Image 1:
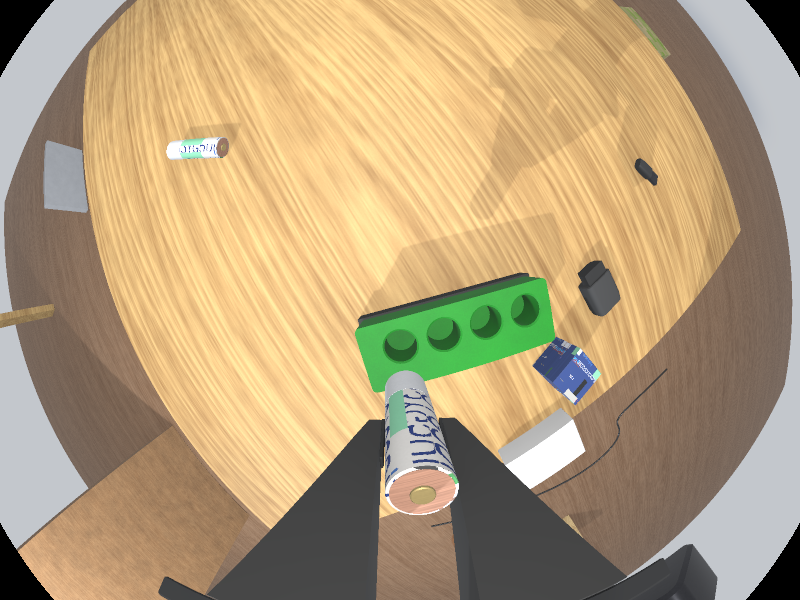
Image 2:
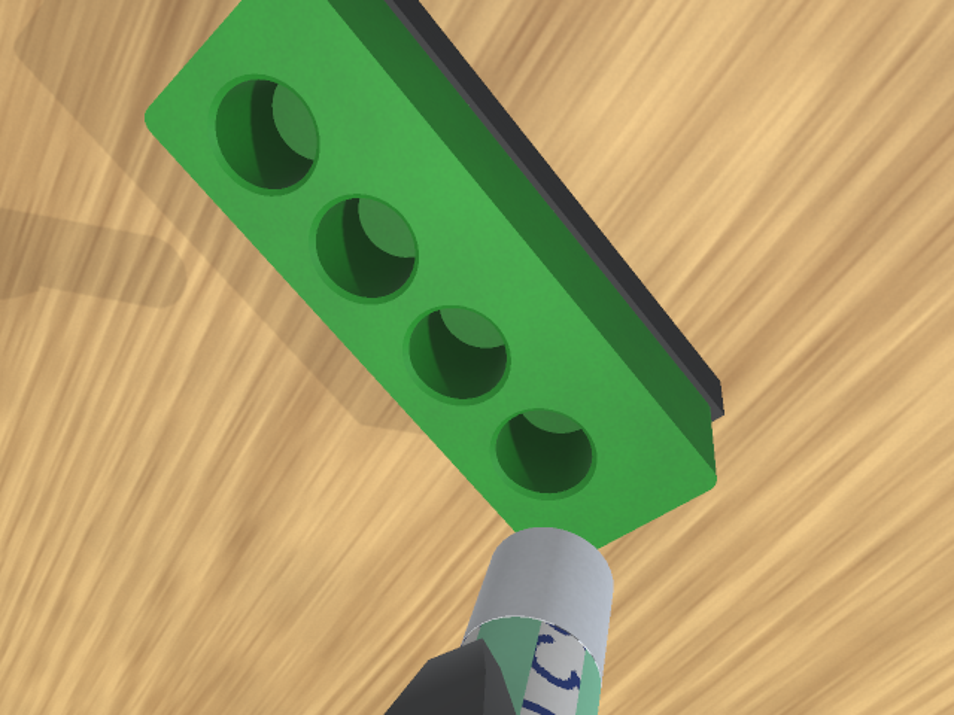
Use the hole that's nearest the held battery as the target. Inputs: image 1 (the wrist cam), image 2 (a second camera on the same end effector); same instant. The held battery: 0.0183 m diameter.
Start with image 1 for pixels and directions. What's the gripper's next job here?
Swing the held battery's rear end 3° left, pivoting on its tip. Shift the held battery 0.002 m left and 0.008 m to the near side. Then guide it straight in.
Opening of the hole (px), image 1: (400, 346)
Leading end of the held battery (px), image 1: (405, 389)
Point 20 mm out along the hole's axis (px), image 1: (400, 357)
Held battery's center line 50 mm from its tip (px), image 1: (416, 458)
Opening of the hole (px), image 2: (542, 455)
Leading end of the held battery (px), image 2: (550, 578)
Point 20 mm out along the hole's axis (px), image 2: (527, 517)
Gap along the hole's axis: 0.041 m
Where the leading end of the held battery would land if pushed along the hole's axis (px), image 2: (577, 435)
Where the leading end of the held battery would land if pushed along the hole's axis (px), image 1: (404, 360)
